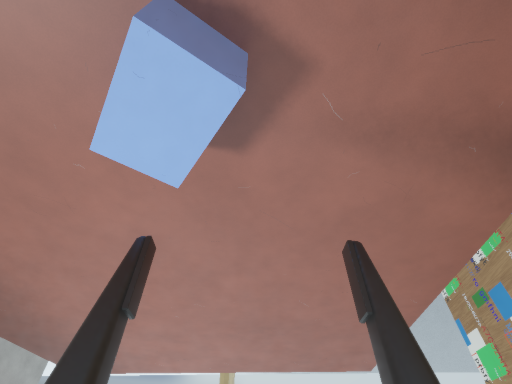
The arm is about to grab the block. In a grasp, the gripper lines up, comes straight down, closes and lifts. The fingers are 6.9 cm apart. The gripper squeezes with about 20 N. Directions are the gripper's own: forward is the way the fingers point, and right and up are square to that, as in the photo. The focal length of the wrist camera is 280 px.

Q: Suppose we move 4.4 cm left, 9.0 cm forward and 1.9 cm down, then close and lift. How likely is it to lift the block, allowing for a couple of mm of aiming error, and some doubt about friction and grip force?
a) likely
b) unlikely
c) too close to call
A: b
